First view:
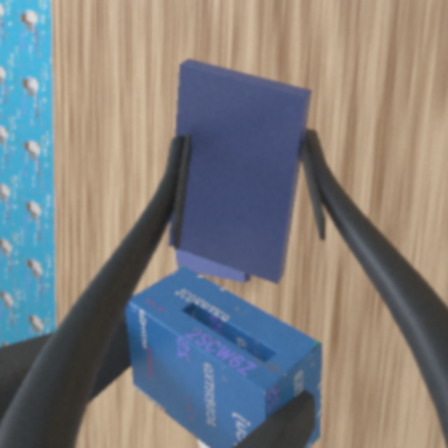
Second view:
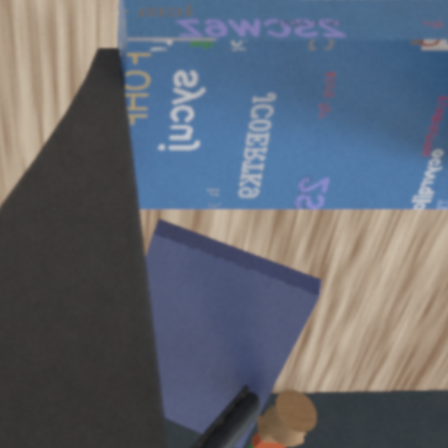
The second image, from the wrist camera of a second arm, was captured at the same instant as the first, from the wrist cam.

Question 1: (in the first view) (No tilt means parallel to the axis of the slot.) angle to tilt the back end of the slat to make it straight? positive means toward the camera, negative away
-6°

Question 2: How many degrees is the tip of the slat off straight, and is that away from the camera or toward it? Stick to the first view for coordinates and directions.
6°, away from the camera

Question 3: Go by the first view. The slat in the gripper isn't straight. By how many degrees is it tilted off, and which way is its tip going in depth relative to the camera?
6°, tip away from the camera

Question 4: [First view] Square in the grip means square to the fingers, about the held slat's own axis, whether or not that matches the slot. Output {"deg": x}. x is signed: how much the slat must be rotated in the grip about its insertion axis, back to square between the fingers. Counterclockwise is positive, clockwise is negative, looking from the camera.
{"deg": 25}

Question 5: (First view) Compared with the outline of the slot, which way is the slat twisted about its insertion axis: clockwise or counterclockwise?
It's twisted counterclockwise.

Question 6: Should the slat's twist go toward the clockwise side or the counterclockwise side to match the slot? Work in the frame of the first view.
clockwise

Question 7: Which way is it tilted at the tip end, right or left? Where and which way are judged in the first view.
left
